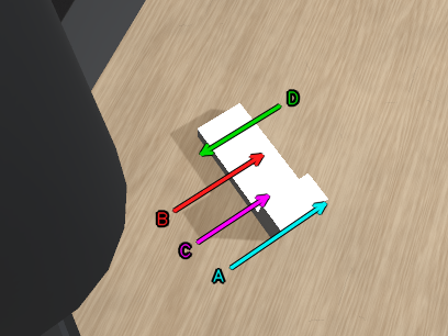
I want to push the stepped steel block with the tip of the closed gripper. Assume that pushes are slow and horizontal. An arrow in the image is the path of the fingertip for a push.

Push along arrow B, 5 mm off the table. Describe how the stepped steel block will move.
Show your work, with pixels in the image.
The push goes from (174, 210) to (261, 155).
In the image, it goes mostly right.
The center of mass is at (264, 178).
The push's line passes above the center of mass.
Pushing right, above the center of mass, turns it clockwise.
Answer: It slides, and turns clockwise by about 35° (seen from above).
